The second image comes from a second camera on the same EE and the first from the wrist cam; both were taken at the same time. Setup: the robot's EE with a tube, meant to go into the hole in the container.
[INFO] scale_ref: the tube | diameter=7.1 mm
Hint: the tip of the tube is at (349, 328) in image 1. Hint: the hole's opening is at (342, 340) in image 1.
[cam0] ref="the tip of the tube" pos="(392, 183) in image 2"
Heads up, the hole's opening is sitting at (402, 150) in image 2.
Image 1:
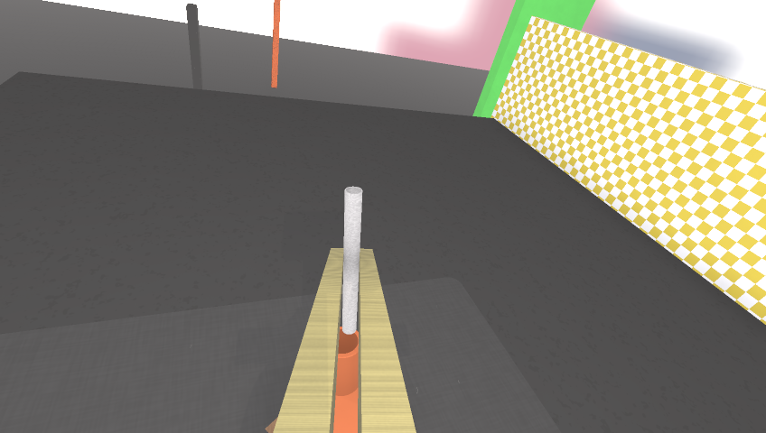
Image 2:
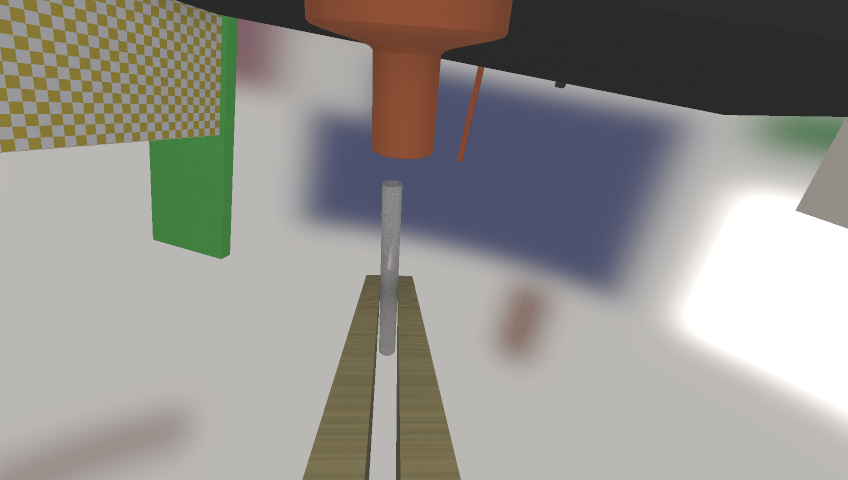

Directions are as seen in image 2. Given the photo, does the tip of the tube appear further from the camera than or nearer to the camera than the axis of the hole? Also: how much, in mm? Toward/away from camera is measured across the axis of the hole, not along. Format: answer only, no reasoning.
Nearer, 2.3 mm
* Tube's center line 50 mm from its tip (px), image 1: (351, 247)
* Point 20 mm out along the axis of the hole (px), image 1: (343, 313)
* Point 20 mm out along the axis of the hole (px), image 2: (400, 204)
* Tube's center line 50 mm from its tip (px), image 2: (388, 298)
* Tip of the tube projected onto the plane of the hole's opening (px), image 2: (393, 152)
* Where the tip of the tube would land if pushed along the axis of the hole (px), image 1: (348, 344)
